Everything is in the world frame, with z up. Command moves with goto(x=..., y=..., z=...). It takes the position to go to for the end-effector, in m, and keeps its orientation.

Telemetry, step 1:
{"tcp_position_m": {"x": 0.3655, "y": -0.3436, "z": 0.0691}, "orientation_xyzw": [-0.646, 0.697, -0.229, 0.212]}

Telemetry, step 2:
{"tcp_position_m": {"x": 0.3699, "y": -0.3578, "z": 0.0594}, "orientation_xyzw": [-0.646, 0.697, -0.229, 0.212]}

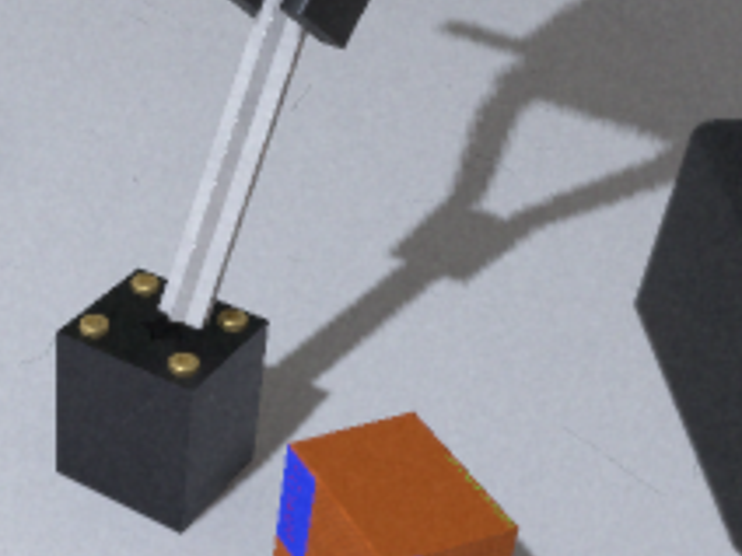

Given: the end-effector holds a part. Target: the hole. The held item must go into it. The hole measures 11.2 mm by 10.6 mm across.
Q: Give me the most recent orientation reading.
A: [-0.646, 0.697, -0.229, 0.212]

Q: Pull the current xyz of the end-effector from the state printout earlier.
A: {"x": 0.3699, "y": -0.3578, "z": 0.0594}

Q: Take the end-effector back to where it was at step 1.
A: goto(x=0.3655, y=-0.3436, z=0.0691)

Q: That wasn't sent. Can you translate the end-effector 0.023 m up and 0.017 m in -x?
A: goto(x=0.3529, y=-0.3578, z=0.0824)
